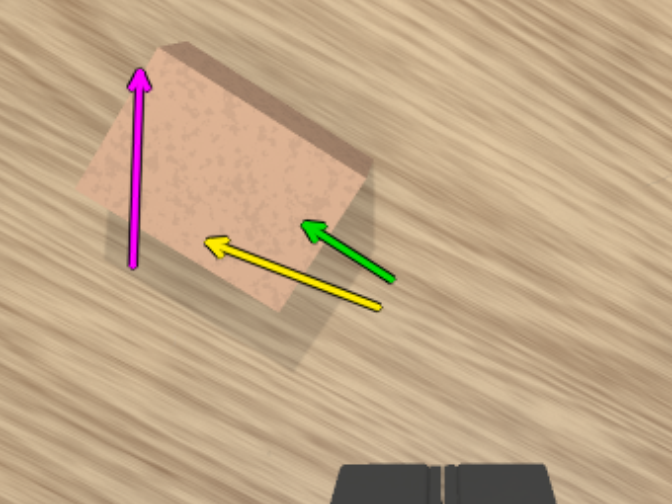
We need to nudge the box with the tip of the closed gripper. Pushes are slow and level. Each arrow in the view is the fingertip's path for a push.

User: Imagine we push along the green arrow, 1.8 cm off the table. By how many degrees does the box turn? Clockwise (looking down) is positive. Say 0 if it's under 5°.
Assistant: 0

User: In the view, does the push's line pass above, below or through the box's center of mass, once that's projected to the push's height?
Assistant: Through it

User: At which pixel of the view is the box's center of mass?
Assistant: [231, 173]

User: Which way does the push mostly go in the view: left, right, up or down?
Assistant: left

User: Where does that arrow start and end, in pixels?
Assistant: From [391, 279] to [305, 224]
